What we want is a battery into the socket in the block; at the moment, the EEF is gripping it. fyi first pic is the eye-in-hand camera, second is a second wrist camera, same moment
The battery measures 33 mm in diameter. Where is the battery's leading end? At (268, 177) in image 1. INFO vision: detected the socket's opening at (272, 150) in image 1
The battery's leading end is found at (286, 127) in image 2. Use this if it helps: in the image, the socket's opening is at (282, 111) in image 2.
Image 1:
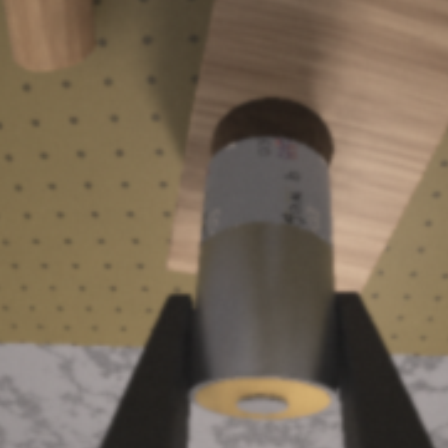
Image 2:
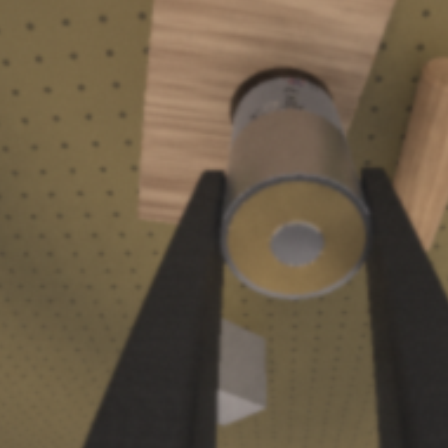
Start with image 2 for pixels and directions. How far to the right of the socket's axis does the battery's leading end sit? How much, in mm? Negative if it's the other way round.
1

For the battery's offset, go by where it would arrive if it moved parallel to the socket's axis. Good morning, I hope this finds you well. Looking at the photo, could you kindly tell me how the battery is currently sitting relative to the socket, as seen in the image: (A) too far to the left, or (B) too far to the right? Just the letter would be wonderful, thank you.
B

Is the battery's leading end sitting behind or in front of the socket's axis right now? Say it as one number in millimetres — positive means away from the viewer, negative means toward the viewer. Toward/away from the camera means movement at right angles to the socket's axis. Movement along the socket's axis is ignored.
-2

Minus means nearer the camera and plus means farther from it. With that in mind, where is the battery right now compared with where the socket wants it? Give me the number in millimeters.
-2 mm

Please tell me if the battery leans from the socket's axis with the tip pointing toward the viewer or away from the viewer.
Away

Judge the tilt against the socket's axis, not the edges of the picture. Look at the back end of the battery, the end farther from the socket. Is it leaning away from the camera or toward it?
Toward it
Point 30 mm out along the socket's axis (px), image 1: (271, 221)
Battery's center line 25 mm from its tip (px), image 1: (266, 258)
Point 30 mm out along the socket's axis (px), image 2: (285, 174)
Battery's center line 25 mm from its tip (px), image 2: (289, 165)
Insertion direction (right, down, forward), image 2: [-0.04, -0.72, 0.69]
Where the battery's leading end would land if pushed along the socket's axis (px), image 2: (285, 107)
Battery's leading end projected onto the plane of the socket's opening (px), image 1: (268, 155)
